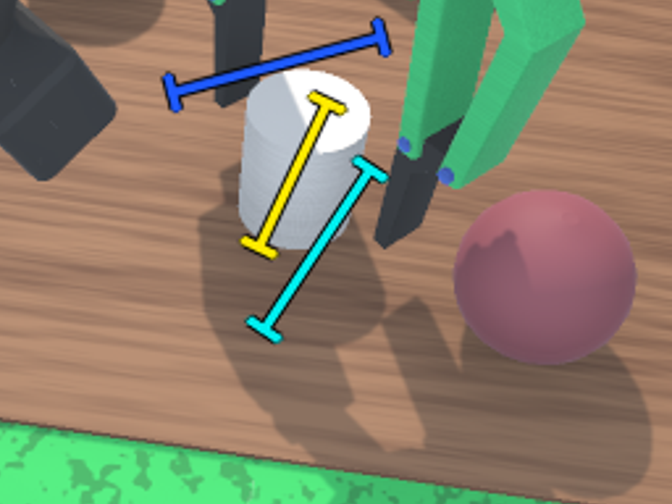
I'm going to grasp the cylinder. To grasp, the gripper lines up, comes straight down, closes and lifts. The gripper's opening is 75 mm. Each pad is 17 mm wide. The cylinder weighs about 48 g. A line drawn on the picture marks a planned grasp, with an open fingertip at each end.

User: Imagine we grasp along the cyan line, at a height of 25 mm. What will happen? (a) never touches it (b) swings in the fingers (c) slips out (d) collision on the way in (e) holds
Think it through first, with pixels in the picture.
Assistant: Open fingertips: [264, 329] and [370, 169]
Way in: a finger hits the cylinder at [357, 115].
Answer: d
